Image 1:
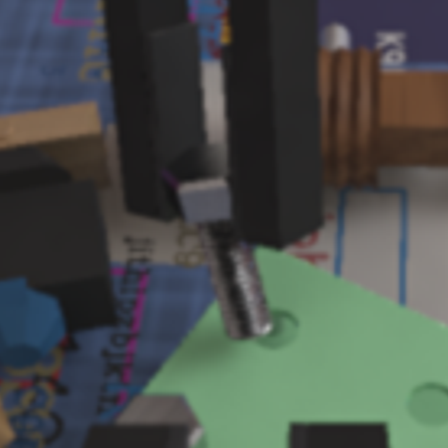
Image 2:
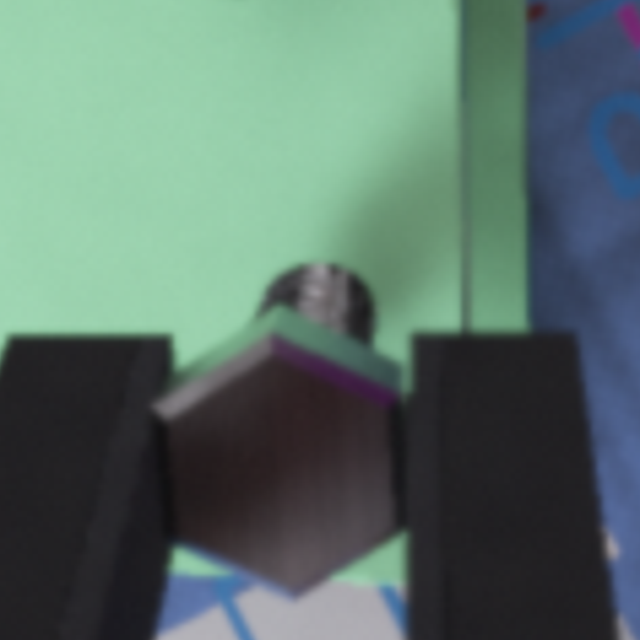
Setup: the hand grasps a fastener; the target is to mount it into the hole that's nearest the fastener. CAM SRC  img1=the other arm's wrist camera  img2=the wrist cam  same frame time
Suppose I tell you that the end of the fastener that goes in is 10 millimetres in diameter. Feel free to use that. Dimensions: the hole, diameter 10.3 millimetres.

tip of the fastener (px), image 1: (249, 327)
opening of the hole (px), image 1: (274, 329)
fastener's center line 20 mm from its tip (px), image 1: (228, 246)
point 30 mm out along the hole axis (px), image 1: (266, 233)
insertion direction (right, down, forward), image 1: [0.04, 0.57, 0.82]
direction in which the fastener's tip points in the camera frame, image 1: [0.18, 0.77, 0.62]
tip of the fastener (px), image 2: (317, 317)
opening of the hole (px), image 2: (292, 361)
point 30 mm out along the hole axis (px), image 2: (143, 413)
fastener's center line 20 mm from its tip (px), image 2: (301, 387)
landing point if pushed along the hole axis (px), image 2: (330, 313)
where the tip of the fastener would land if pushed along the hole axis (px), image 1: (250, 336)

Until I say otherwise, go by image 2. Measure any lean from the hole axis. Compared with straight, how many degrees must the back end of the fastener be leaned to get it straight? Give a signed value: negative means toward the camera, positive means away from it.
+12°

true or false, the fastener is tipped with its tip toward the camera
false

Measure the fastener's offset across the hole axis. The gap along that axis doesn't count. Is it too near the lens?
Yes

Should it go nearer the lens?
No

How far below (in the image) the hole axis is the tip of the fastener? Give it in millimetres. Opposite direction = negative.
-2.9

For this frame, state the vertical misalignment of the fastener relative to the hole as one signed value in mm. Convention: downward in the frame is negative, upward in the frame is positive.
+2.9 mm

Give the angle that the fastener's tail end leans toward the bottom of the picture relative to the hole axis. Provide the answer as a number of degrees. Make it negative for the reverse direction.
13

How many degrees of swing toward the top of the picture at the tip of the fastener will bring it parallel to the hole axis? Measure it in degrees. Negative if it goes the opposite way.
-13

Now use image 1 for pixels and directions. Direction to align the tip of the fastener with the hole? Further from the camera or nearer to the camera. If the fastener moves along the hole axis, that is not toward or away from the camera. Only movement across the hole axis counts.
further

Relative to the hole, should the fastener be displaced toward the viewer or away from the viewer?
Away from the viewer
